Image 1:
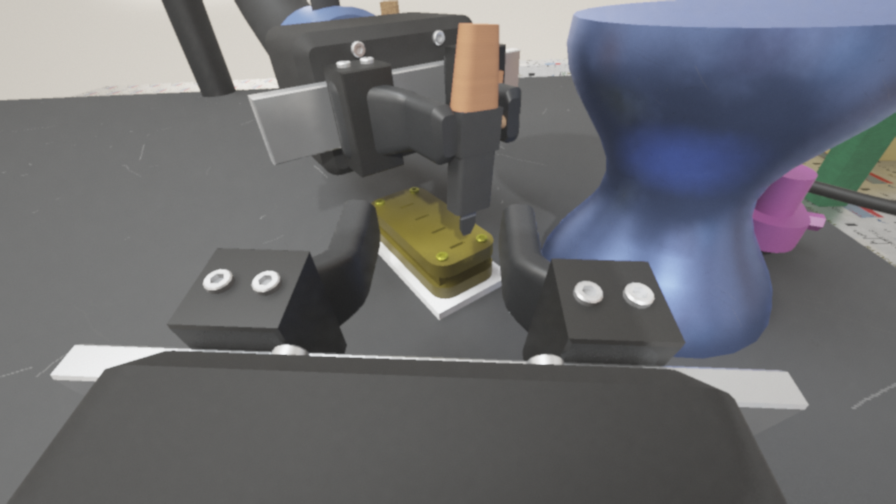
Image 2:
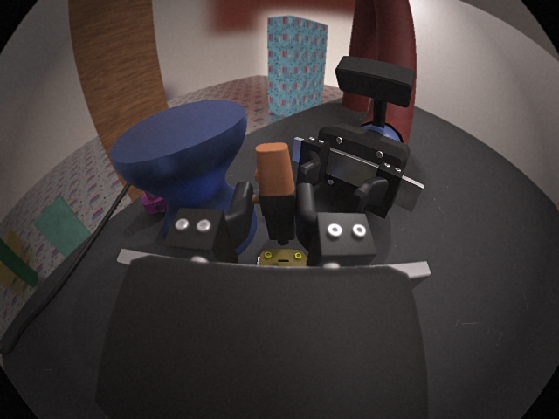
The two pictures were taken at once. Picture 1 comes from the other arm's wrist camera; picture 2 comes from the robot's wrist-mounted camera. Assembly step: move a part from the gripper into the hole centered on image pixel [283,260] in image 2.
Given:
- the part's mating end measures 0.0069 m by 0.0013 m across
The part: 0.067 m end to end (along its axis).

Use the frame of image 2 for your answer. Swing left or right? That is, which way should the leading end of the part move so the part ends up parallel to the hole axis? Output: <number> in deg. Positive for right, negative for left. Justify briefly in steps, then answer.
Leading end at (283, 245)
50 mm back along its center line: (275, 181)
If it were straight, that would be at (285, 181)
The difference has a component of 10.0 px left
At about 2.29 px/mm, that's 10.0 / 2.29 = 4.4 mm
Its top leans asin(4.4 / 50) = 5° that way, so its leading end points right
Answer: -5

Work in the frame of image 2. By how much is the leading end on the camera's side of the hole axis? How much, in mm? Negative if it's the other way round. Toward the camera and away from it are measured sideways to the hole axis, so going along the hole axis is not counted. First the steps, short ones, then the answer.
Image 2: leading end at (283, 245), hole at (283, 260)
Image 1: leading end at (466, 234), hole at (457, 245)
Let g be the gap along the axis, d the offset away from image 2's camera, and s the offset to the right in image 2
s ≈ -0.2 mm
In image 2 it looks 9.9 mm out along the axis: 0.48 g + 0.88 d = 9.9
In image 1 it looks 3.9 mm out along the axis: 0.81 g - 0.49 d - 0.33 s = 3.9
Solving: g = 8.7 mm, d = 6.5 mm
Answer: -6.5
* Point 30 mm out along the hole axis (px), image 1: (454, 176)
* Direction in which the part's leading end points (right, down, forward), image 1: [-0.02, 0.83, 0.56]
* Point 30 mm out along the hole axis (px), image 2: (284, 233)
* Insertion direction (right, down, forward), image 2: [0.00, 0.69, 0.73]
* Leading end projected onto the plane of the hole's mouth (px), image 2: (283, 252)
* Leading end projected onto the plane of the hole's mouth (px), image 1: (467, 252)

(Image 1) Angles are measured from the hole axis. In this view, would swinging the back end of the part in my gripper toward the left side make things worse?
No

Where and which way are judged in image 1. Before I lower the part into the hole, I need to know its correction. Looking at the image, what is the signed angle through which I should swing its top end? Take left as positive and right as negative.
4°
